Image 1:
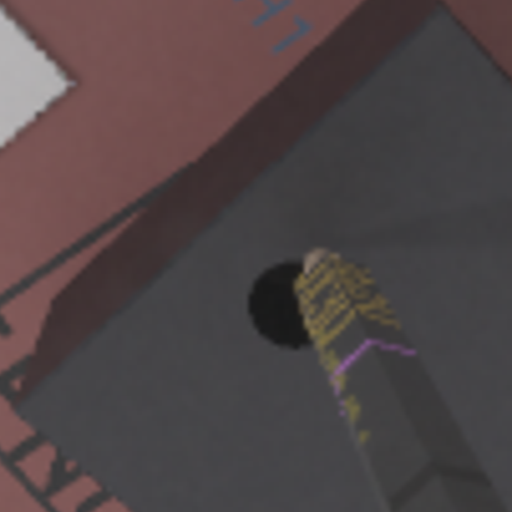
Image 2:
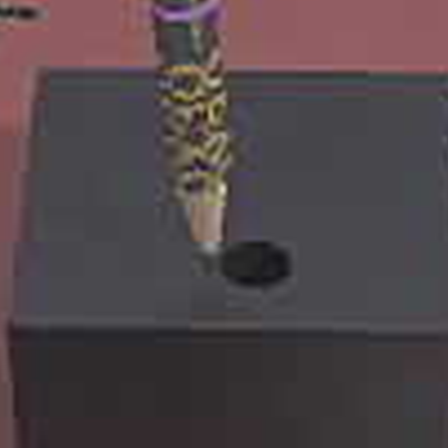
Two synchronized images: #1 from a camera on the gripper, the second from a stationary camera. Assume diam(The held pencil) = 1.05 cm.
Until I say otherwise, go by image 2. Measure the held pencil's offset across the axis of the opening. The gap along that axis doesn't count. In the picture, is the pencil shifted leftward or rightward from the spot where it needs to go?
It's shifted leftward.
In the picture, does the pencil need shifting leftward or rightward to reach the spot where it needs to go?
It needs shifting rightward.
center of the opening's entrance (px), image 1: (294, 305)
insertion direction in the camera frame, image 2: [0.00, 0.71, 0.71]
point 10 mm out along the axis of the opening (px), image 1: (296, 327)
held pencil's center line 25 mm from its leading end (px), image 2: (198, 155)
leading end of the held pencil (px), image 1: (314, 250)
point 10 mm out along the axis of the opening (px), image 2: (255, 221)
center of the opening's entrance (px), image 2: (255, 264)
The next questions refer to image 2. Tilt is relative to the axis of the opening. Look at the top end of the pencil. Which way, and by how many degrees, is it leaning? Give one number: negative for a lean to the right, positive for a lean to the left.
+4°
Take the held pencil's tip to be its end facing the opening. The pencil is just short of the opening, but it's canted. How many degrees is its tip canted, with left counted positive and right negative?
-4°
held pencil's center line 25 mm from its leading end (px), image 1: (339, 303)
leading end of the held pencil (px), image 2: (210, 271)
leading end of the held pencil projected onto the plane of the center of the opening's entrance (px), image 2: (211, 279)
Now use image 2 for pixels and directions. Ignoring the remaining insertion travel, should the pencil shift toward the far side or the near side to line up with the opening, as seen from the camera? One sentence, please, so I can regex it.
It should shift toward the far side.
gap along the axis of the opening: 2 mm
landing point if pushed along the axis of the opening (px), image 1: (313, 246)
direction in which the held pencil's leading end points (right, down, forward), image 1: [-0.28, -0.38, 0.88]
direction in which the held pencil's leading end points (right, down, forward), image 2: [0.07, 0.75, 0.66]
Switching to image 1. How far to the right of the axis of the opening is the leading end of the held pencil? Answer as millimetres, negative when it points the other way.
+3
